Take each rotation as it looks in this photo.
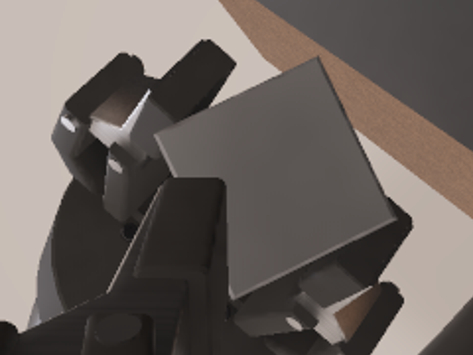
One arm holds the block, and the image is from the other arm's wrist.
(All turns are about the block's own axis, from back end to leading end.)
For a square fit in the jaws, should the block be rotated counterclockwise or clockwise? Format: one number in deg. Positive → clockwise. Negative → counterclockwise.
-23
